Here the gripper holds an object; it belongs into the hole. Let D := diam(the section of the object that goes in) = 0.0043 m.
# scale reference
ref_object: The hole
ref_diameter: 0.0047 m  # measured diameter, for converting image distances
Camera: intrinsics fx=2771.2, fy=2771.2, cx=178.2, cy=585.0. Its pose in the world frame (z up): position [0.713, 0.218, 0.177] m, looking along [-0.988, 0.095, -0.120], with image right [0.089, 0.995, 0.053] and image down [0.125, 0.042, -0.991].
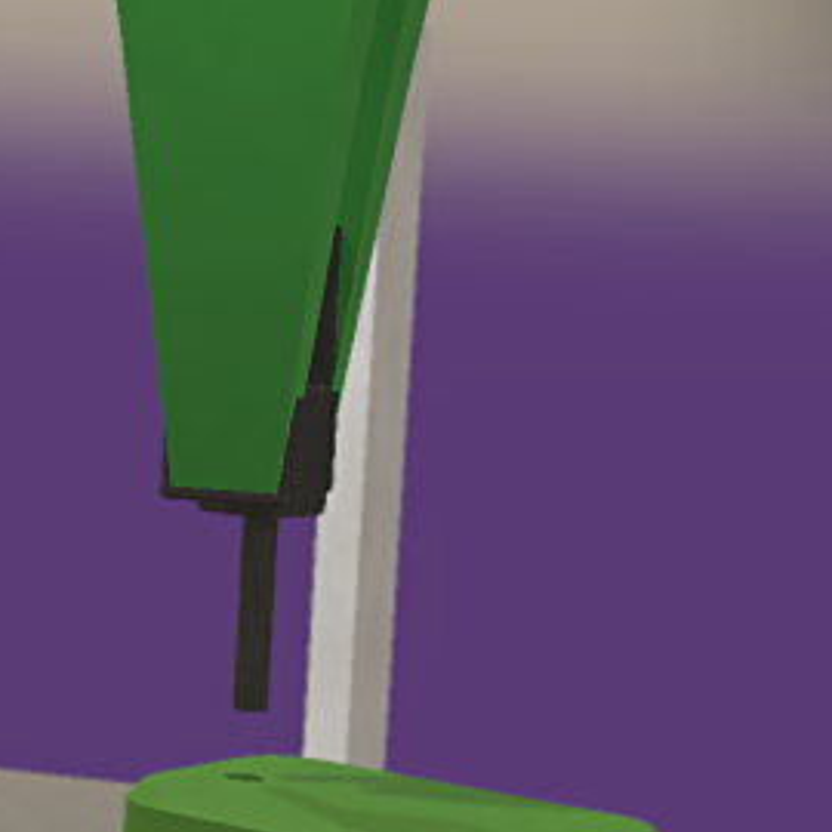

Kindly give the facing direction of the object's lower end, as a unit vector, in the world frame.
[0.00, 0.00, -1.00]

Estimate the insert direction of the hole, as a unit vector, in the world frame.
[0.00, 0.00, -1.00]

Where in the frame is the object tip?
(250, 709)

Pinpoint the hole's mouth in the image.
(246, 776)

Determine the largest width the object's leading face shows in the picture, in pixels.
36 px

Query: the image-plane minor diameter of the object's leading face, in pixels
6 px

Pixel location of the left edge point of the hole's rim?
(226, 775)

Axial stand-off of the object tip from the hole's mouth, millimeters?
8.2 mm

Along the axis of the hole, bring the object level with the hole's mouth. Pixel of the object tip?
(246, 776)
